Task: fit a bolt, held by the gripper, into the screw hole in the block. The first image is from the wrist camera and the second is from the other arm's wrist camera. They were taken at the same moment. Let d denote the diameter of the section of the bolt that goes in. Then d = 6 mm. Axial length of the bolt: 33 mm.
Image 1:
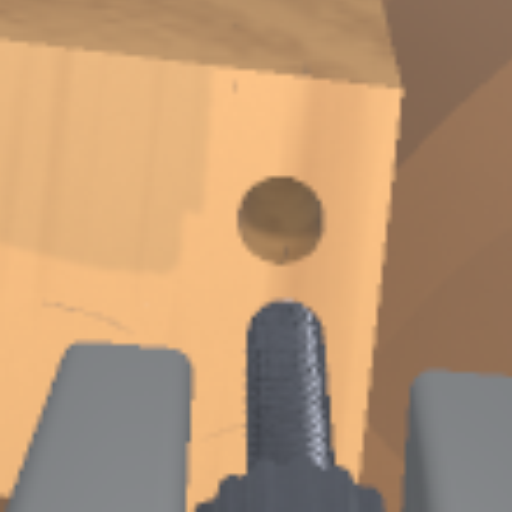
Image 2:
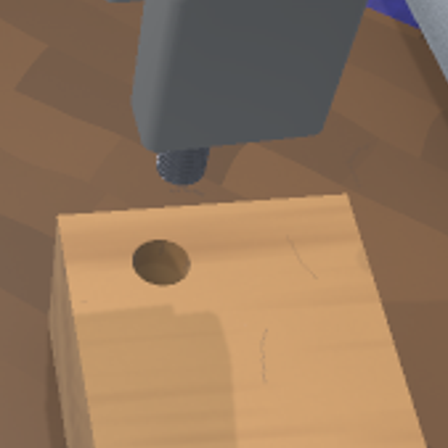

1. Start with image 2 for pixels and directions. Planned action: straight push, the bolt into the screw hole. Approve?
Yes. It's lined up and straight, so guide it straight in.
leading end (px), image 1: (285, 336)
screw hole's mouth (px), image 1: (280, 220)
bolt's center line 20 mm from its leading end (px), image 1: (291, 500)
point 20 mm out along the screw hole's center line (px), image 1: (286, 340)
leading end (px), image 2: (180, 168)
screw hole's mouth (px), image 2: (161, 262)
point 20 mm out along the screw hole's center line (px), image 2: (179, 161)
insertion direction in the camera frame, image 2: [0.05, 0.57, 0.82]
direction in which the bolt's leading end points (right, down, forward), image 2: [0.04, 0.57, 0.82]
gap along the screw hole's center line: 18.9 mm
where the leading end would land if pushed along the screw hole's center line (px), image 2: (163, 262)
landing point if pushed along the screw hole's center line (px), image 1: (280, 223)
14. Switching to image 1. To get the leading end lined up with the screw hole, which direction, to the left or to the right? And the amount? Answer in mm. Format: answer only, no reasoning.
right, 0.1 mm
